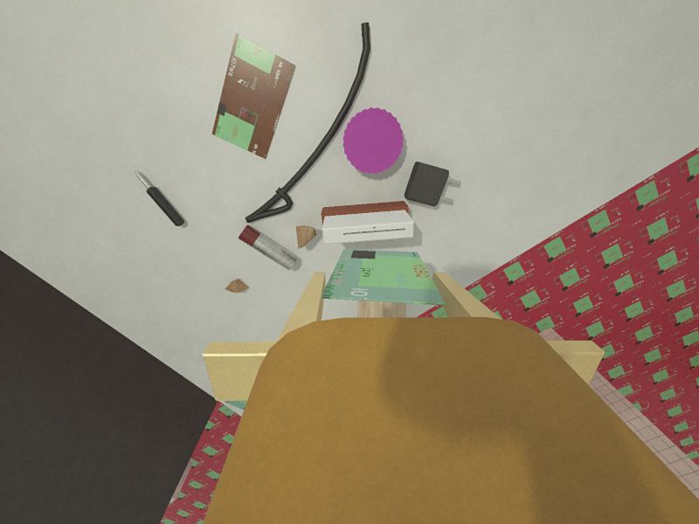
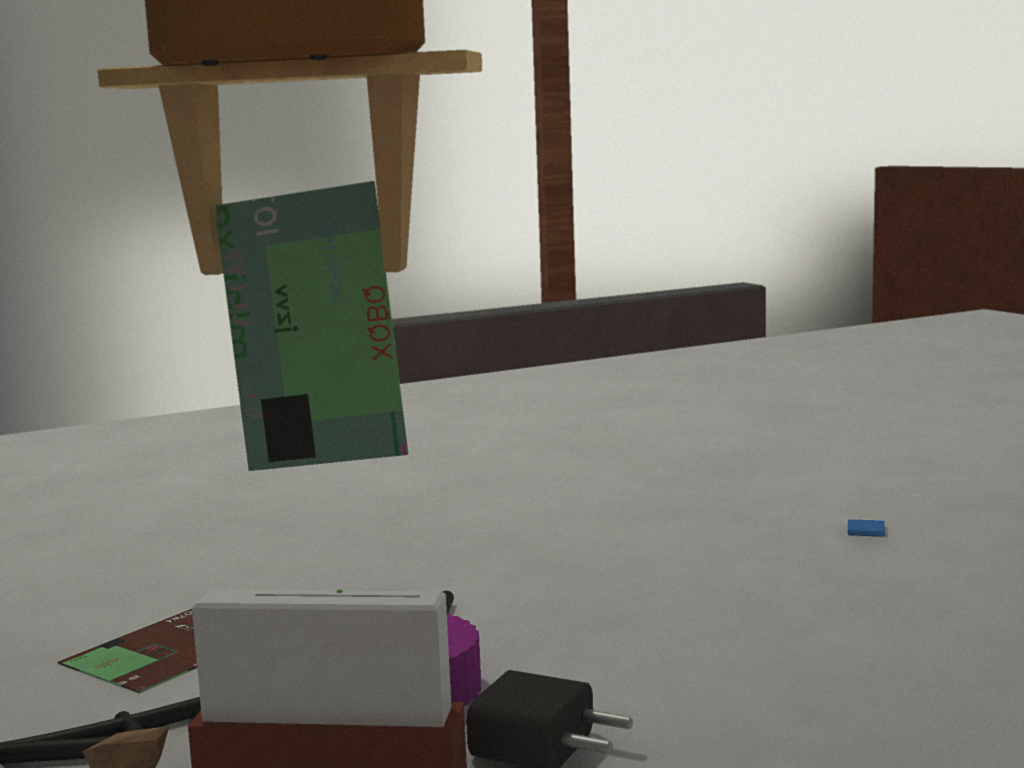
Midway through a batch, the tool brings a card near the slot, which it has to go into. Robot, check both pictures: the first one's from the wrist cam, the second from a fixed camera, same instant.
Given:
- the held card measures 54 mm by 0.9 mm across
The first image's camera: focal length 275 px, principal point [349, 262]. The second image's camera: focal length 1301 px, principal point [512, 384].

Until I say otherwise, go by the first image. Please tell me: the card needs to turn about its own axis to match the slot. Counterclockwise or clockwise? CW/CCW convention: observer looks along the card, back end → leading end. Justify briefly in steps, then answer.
Across its leading end, its midline runs from [345, 249] to [415, 252]
Matched to the slot, that would run from [345, 252] to [415, 249]
So it's rolled about 5° clockwise
Final answer: counterclockwise

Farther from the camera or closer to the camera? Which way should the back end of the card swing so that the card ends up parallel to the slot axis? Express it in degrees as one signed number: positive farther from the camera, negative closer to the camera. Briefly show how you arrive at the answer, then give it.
Leading end at [380, 251]
50 mm back along its center line: [380, 273]
If it were straight, that would be at [390, 285]
The difference has a component of 12.9 px closer to the camera
At about 1.54 px/mm, that's 12.9 / 1.54 = 8.4 mm
Its back end leans asin(8.4 / 50) = 10° that way, so its leading end points farther from the camera
Final answer: +10

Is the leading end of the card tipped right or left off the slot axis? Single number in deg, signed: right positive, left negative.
+4
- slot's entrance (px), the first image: [374, 231]
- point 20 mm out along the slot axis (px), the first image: [376, 239]
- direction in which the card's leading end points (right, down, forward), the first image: [0.10, -0.29, 0.95]
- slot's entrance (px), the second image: [336, 595]
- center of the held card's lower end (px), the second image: [327, 463]
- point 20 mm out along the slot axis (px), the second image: [332, 536]
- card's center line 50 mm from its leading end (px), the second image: [307, 306]
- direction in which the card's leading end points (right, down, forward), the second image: [0.12, 0.99, 0.03]
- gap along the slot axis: 44.4 mm
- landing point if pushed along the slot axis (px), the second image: [336, 595]
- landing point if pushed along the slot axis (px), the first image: [374, 231]
